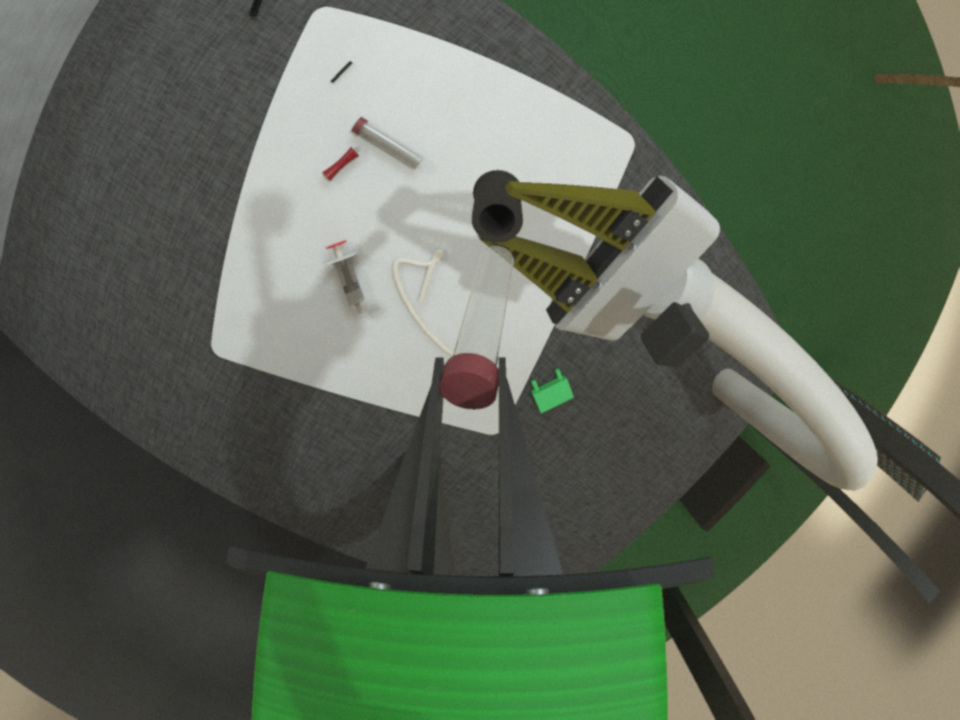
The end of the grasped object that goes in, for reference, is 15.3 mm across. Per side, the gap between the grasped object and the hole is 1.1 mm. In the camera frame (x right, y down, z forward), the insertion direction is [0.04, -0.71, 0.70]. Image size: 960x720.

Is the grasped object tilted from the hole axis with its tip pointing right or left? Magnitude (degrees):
Right, 6 degrees

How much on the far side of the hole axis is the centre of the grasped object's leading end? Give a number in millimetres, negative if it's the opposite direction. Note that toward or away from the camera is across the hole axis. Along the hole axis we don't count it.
+9.7

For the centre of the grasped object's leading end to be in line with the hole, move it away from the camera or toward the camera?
Toward
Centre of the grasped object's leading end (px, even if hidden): (497, 259)
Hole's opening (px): (497, 220)
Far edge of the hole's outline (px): (497, 235)
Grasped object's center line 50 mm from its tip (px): (480, 332)
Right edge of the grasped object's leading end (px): (512, 260)
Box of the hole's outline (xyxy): [479, 203, 515, 235]
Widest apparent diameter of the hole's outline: 36 px
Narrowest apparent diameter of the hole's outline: 32 px
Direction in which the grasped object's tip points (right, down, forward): [0.15, -0.72, 0.68]
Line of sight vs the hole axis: 25 degrees
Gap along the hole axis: 21.4 mm
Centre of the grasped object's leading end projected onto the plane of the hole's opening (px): (497, 237)
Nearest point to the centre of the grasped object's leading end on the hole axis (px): (496, 240)
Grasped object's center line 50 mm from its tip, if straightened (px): (495, 331)
